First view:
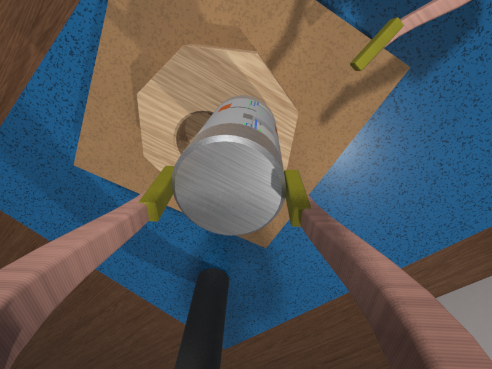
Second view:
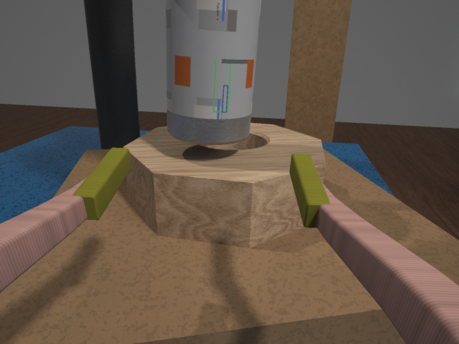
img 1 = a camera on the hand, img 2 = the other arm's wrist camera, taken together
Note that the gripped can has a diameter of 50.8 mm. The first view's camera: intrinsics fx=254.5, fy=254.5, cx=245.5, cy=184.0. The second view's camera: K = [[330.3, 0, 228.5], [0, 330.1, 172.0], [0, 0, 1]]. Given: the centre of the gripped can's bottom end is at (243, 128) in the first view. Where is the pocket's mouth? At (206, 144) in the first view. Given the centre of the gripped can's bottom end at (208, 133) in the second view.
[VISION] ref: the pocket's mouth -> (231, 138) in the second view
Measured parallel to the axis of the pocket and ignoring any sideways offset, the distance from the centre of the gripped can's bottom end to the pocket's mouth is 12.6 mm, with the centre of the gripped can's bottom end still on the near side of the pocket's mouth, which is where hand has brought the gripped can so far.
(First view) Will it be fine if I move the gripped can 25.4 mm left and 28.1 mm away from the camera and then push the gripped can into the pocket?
No. Tilt the gripped can's rear end 2° right, pivoting on its leading end. Then make that move, and guide it straight in.
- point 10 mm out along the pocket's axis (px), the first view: (204, 148)
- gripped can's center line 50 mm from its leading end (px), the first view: (238, 151)
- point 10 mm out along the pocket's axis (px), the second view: (231, 124)
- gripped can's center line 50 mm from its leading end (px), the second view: (212, 47)
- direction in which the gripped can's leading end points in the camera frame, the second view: [-0.06, 0.92, 0.38]
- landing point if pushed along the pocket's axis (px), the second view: (208, 152)
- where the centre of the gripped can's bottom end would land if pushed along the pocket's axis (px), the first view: (244, 123)
